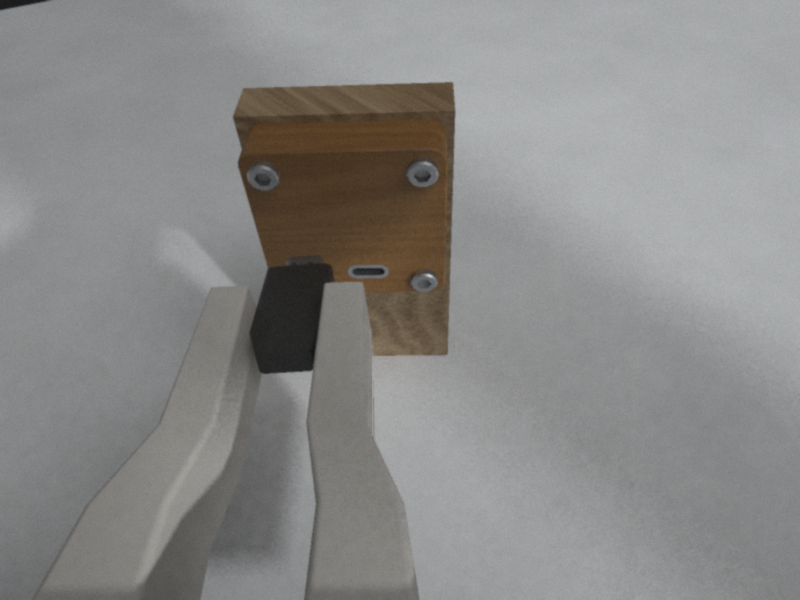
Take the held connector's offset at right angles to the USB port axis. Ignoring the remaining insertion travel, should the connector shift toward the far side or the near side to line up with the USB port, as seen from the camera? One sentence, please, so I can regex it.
It should shift toward the far side.
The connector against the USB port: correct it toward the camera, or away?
away
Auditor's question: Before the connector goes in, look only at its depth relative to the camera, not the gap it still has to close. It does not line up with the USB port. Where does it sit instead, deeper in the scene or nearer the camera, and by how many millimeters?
Nearer the camera, 13 mm
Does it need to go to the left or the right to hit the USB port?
right
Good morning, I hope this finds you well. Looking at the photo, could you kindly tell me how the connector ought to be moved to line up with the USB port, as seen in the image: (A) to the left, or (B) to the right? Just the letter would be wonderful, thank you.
B
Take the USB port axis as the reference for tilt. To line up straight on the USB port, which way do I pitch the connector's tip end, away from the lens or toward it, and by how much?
Toward the lens, 11.7°
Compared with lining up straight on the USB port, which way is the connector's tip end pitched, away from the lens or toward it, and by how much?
Away from the lens, 11.7°
